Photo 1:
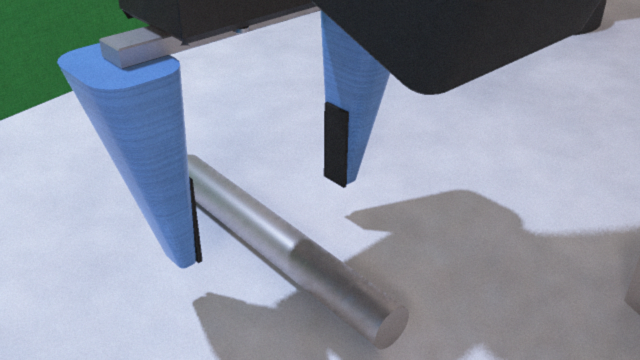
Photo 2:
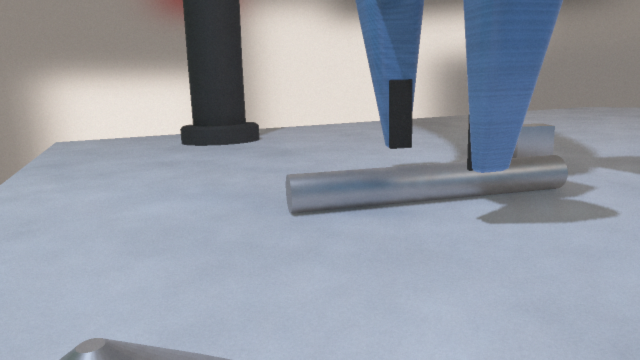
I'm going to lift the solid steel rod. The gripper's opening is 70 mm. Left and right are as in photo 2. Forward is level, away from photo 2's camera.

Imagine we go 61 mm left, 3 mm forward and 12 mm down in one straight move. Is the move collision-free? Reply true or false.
true
